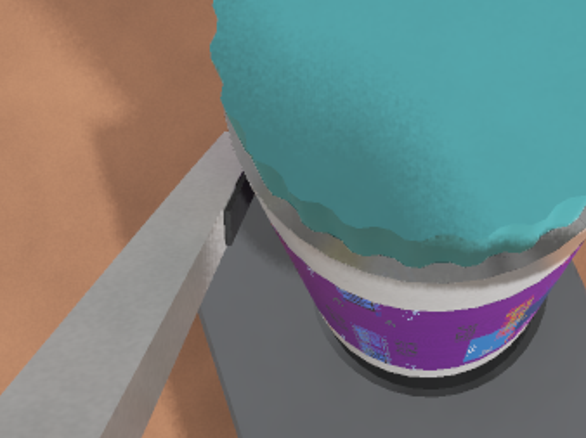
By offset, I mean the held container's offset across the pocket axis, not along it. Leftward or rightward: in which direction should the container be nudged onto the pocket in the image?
Rightward

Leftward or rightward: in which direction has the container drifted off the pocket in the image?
Leftward
